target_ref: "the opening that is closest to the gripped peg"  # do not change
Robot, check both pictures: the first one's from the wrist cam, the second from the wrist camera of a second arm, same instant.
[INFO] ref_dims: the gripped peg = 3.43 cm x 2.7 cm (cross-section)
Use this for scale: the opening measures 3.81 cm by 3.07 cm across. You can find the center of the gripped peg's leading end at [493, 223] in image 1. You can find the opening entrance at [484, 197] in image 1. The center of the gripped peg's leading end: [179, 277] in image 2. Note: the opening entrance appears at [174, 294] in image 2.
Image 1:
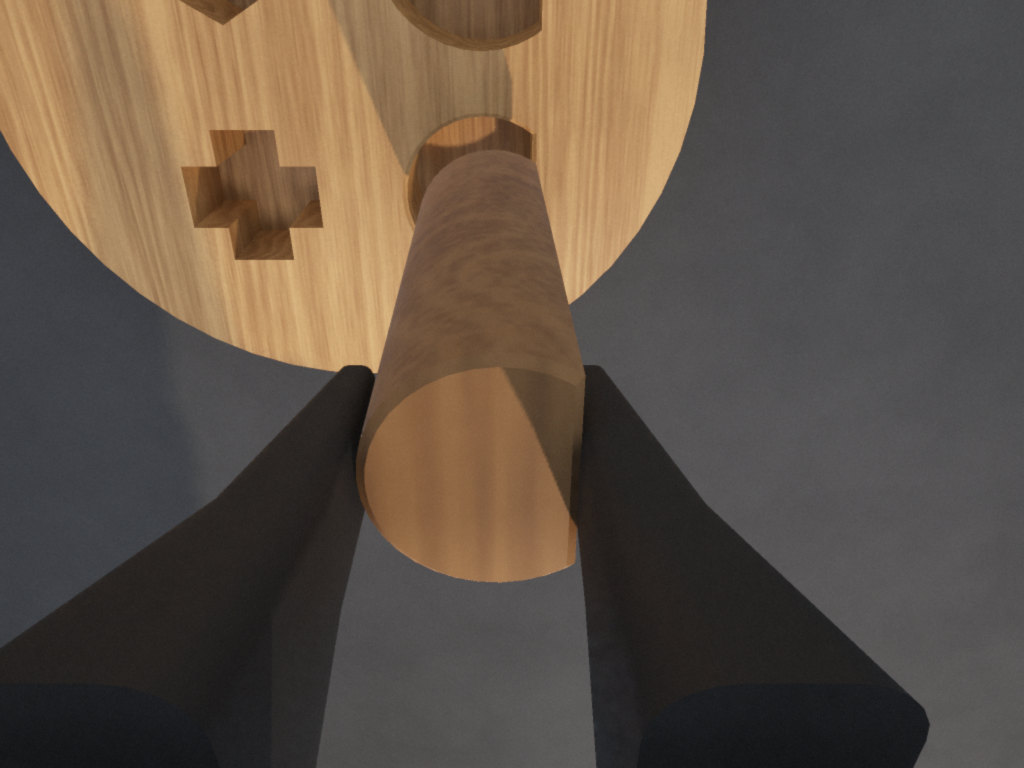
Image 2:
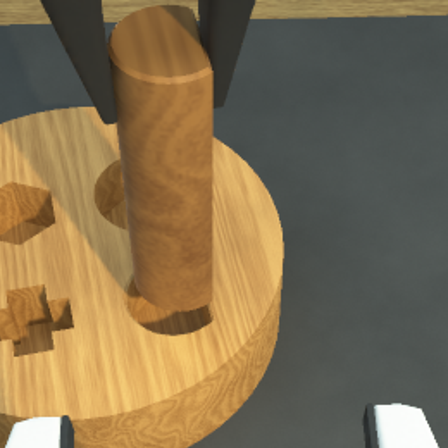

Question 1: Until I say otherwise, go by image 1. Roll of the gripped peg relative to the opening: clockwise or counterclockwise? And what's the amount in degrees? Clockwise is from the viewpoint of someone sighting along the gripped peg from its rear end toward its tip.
0.0°
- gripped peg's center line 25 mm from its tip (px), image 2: [177, 230]
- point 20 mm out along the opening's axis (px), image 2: [171, 259]
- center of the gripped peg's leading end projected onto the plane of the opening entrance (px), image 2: [181, 298]
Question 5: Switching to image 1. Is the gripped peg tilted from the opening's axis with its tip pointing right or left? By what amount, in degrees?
left, 1.6°
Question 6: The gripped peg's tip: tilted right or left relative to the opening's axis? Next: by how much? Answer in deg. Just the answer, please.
left, 1.6°
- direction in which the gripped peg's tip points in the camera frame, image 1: [-0.03, -0.50, 0.87]
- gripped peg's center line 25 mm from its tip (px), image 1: [493, 261]
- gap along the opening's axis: 12.0 mm
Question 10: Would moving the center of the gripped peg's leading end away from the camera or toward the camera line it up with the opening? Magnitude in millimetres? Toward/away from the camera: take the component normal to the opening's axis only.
toward, 2.2 mm
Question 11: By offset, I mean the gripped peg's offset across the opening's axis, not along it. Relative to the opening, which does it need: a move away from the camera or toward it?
toward
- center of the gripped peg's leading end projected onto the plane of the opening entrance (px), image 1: [494, 207]
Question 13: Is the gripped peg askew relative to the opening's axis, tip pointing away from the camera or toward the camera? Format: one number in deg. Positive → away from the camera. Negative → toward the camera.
0.7
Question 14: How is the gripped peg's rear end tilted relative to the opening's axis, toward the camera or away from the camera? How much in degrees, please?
toward, 0.7°
